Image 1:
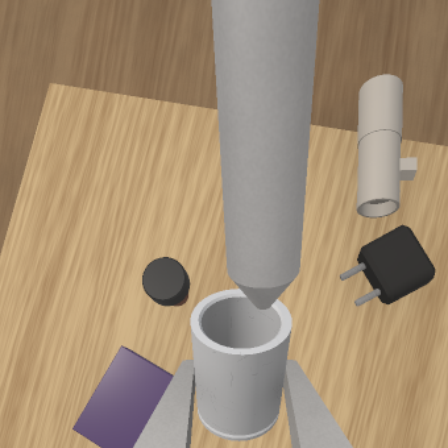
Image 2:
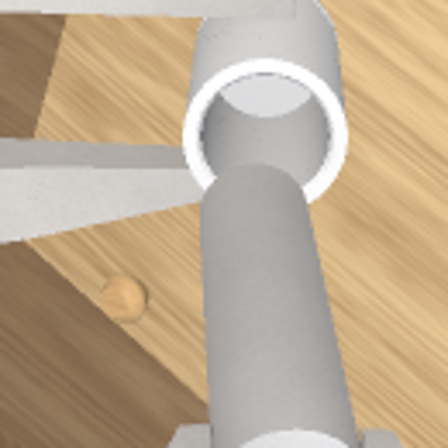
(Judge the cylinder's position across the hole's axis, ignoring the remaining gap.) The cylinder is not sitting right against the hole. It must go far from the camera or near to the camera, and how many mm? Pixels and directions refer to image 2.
Near to the camera, by 5 mm.

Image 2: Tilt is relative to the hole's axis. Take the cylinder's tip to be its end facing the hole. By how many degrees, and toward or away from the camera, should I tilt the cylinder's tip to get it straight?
2.7 degrees, toward the camera.

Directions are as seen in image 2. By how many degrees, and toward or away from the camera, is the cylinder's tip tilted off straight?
2.7 degrees, away from the camera.

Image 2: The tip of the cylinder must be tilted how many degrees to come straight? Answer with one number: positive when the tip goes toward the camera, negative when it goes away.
+2.7°

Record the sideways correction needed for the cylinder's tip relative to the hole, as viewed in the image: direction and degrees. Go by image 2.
Right, 4.2°

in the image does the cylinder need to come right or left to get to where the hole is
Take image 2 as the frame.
right

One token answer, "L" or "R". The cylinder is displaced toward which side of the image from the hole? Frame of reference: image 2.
L
